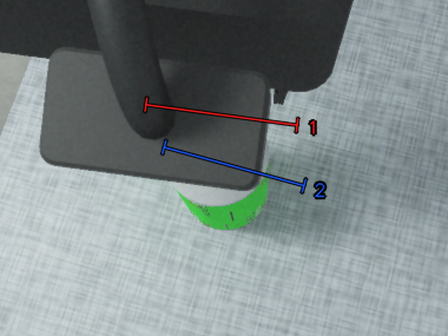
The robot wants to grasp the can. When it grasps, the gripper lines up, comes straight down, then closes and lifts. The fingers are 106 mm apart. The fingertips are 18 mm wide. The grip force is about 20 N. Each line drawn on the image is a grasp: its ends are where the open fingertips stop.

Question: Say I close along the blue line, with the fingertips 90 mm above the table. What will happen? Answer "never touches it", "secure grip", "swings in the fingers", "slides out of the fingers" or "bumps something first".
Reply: secure grip
